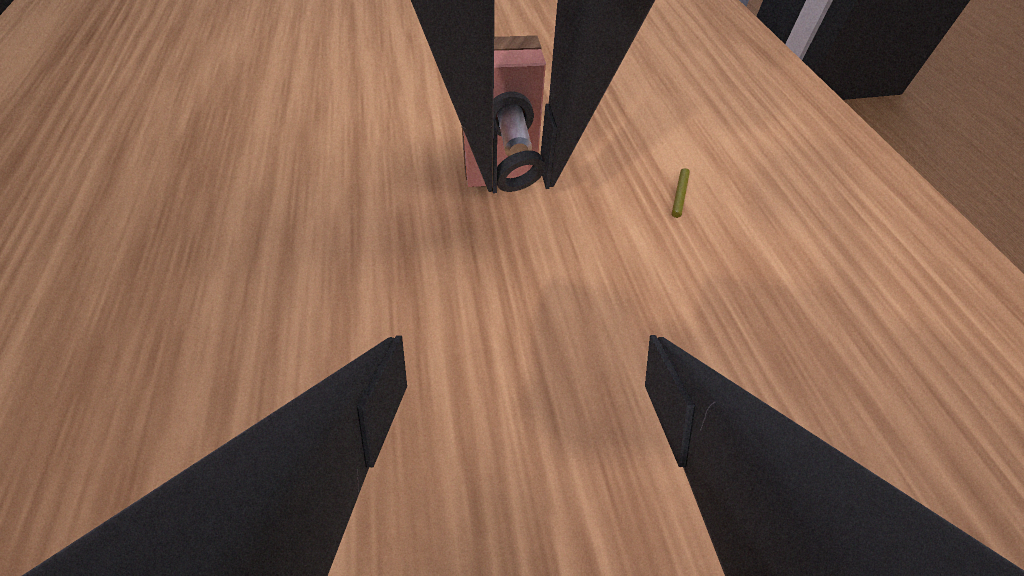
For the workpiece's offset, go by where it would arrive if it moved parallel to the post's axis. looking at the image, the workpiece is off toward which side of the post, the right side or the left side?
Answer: the left side
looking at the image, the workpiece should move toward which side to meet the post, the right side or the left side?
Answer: the right side
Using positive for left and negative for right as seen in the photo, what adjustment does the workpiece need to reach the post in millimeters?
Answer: -2 mm
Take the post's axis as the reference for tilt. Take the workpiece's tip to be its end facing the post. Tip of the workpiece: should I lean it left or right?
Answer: Right.
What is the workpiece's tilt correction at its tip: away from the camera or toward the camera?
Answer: The tip needs 19° away from the camera.
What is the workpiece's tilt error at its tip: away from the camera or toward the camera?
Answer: The tip is off by 19° toward the camera.
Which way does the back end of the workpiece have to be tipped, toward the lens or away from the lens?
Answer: Toward the lens
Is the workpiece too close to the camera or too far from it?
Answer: Too close
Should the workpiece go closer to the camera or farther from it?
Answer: Farther
